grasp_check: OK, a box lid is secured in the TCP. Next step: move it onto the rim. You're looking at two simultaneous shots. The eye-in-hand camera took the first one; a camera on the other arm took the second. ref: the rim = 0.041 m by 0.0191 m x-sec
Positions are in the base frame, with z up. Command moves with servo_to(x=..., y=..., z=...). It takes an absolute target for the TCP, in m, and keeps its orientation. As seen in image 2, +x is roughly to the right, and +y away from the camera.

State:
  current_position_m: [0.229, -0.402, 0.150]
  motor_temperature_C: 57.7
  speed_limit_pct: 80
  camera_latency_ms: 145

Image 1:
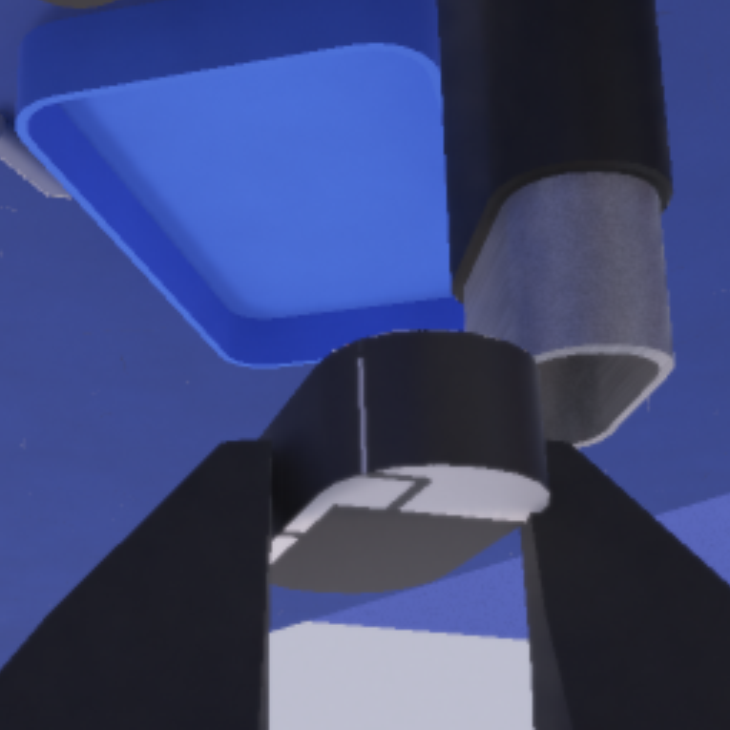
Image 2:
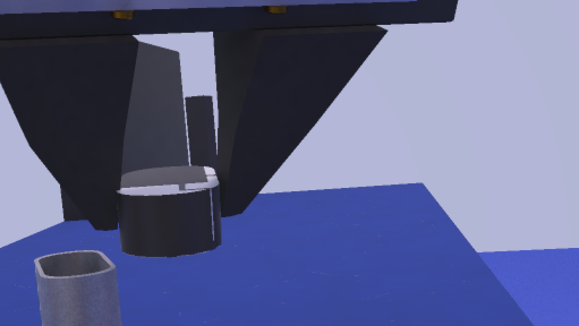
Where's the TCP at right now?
[0.229, -0.402, 0.150]
